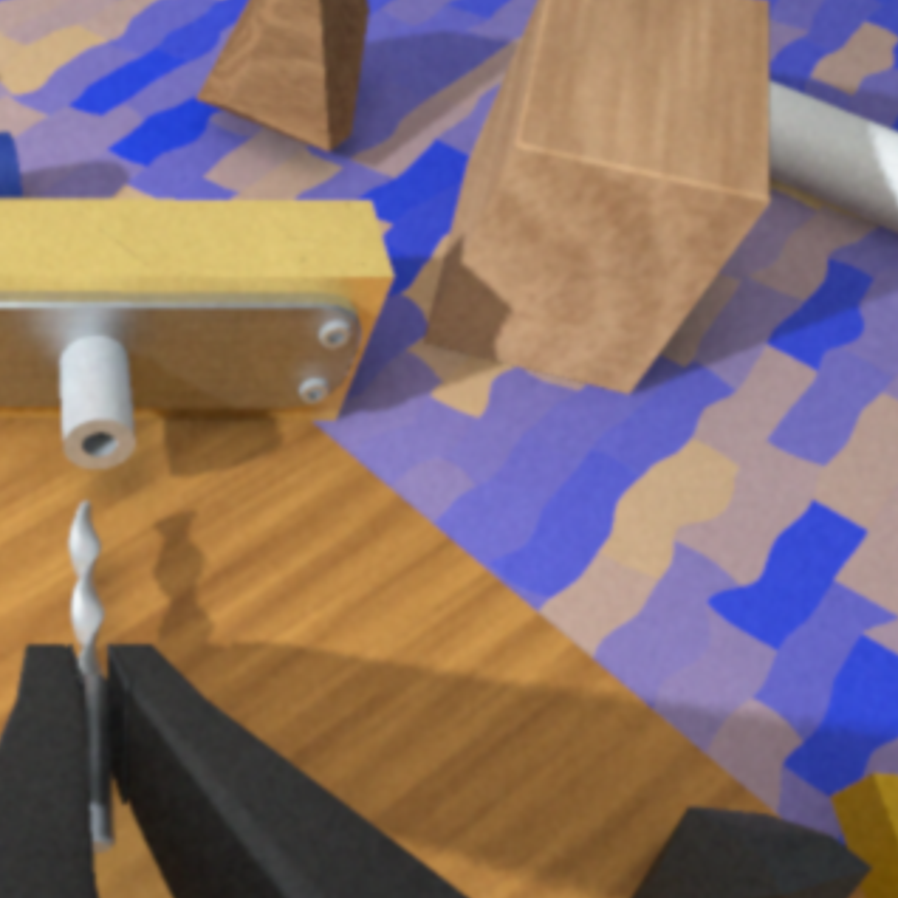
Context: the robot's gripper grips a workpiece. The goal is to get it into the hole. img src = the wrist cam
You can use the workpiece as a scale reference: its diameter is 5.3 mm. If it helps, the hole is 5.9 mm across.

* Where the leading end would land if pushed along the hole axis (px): (81, 466)
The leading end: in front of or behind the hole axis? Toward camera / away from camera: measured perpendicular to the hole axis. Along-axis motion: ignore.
Behind
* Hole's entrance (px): (99, 444)
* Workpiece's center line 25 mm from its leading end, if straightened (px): (90, 635)
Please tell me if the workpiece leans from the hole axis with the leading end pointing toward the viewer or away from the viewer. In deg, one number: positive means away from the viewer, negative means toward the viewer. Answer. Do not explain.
0
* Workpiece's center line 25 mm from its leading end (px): (88, 635)
